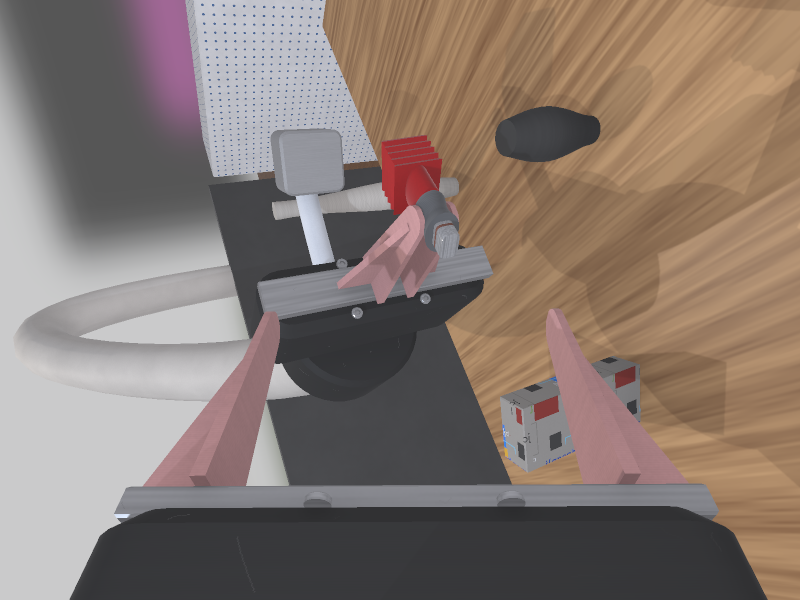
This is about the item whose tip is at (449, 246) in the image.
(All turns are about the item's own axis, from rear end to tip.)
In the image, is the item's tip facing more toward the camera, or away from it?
Toward
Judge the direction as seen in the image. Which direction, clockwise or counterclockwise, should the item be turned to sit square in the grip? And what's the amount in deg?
Clockwise, 10°
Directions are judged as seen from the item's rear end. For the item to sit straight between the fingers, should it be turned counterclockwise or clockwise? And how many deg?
Counterclockwise, 10°
